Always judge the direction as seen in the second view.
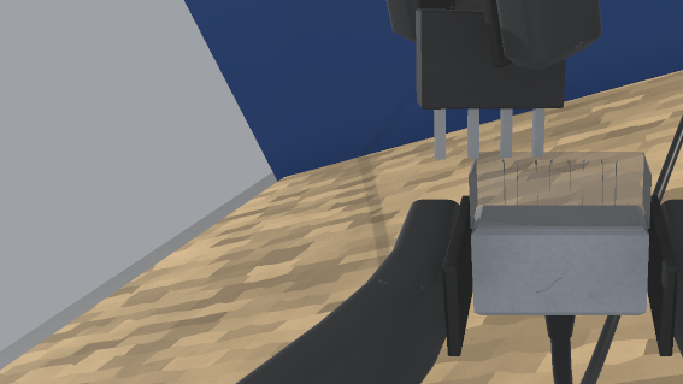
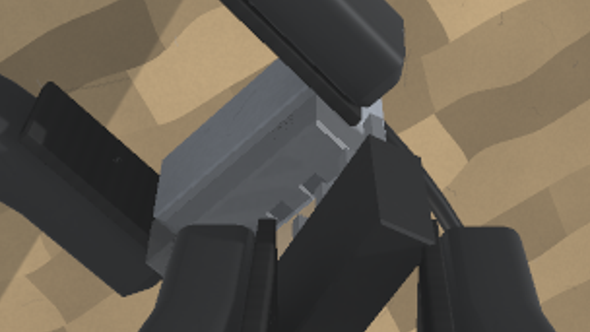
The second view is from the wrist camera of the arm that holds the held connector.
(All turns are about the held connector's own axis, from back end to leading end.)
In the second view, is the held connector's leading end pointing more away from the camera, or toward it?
Away
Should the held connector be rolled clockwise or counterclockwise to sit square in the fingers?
Counterclockwise
